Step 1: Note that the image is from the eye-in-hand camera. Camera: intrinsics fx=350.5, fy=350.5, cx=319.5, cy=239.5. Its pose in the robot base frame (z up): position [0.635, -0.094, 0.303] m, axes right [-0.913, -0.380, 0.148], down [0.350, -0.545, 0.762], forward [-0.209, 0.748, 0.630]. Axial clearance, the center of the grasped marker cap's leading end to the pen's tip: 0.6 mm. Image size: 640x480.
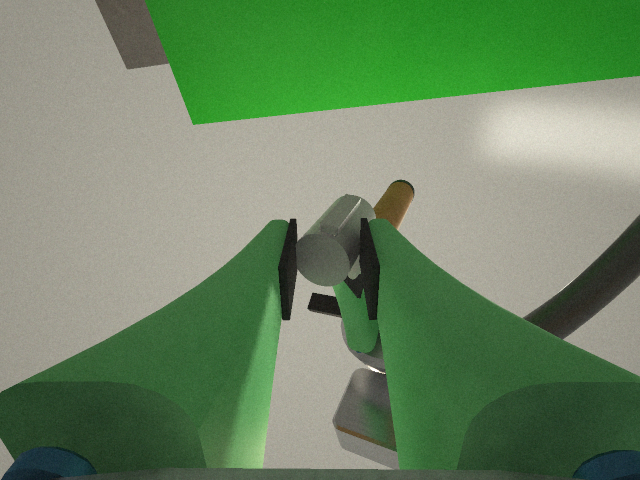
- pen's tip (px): (352, 275)
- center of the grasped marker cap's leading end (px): (352, 217)
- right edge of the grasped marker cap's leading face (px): (376, 220)
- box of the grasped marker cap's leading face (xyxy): [330, 194, 376, 238]
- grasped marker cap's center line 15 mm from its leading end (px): (337, 237)
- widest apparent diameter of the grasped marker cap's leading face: 48 px
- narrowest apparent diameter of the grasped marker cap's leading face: 42 px
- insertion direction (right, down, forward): [0.36, -0.39, 0.85]
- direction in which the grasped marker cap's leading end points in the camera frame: [0.36, -0.44, 0.82]
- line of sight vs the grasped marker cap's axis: 29 deg
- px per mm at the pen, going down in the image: 2.5
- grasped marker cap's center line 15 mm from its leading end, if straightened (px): (338, 234)
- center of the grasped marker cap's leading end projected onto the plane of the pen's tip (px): (353, 216)
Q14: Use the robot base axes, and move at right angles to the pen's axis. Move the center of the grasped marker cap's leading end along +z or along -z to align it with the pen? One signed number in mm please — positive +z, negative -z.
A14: +21
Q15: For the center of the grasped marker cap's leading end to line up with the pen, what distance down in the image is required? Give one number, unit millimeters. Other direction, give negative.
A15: +22
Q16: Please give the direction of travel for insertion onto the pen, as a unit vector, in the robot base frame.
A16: [-0.64, 0.71, 0.29]
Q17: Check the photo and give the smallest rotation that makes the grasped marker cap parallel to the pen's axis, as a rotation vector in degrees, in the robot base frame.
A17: [3, 3, 0]
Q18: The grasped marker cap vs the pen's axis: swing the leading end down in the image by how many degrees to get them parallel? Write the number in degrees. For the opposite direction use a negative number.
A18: +4
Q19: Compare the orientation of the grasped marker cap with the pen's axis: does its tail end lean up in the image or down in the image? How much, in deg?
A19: 4 deg down
